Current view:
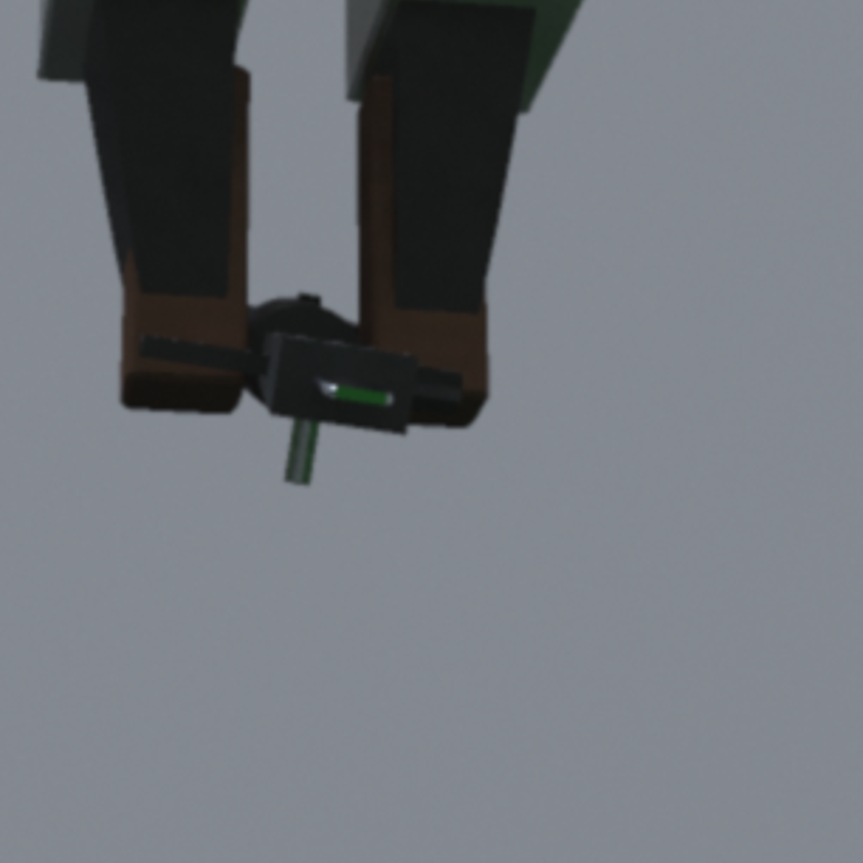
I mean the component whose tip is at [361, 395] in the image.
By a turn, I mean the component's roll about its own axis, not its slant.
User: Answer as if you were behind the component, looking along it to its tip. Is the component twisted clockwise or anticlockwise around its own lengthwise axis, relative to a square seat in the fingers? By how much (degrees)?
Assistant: 5° anticlockwise
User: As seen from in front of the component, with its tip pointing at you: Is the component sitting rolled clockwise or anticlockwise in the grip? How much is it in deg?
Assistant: 5° clockwise
